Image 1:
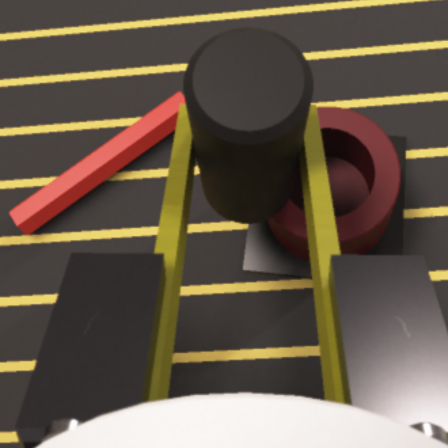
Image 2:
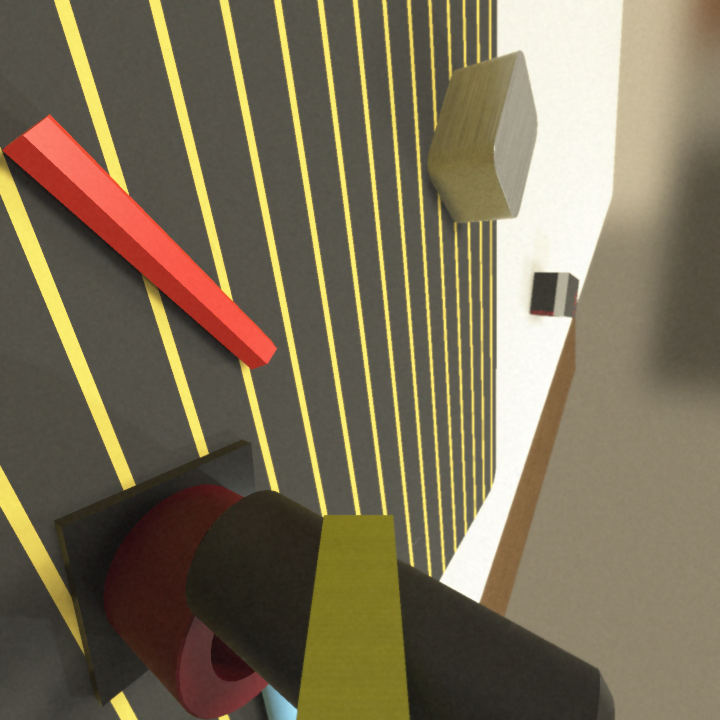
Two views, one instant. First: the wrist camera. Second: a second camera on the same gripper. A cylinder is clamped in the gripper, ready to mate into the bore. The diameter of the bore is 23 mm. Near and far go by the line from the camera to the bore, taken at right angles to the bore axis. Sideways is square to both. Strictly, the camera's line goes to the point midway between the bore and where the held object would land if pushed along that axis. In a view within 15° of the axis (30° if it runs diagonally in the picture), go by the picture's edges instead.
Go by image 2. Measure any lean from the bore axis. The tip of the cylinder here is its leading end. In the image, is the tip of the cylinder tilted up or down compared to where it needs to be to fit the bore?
up
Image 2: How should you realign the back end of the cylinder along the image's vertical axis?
Tilt it up
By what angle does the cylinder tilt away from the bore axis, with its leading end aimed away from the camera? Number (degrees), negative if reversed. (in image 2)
-5.8
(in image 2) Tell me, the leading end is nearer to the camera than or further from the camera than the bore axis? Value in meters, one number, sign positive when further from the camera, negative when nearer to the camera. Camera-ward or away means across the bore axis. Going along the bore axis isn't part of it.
-0.0184
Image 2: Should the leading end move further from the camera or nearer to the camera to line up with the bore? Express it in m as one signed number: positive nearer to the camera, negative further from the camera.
-0.0184
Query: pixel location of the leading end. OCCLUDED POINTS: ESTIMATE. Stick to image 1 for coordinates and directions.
[247, 181]
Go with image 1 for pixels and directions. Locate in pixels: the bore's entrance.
[327, 171]
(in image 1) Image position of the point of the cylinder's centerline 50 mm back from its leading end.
[248, 93]
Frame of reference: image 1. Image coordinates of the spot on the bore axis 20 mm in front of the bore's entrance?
[328, 143]
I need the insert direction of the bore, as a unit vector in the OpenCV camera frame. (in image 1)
[0.11, 0.39, 0.91]
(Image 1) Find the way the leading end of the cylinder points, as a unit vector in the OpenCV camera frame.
[0.00, 0.41, 0.91]
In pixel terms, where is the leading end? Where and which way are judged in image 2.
[238, 547]
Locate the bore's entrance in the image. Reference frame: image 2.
[262, 615]
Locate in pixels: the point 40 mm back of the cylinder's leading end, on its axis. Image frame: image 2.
[449, 697]
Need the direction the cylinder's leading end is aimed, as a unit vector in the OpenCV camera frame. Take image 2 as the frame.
[-0.83, -0.21, 0.52]
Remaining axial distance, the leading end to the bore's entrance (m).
0.0011 m
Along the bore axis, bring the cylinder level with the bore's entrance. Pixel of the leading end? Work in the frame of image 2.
[234, 545]
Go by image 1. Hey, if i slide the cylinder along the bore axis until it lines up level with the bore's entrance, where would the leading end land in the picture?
[248, 182]
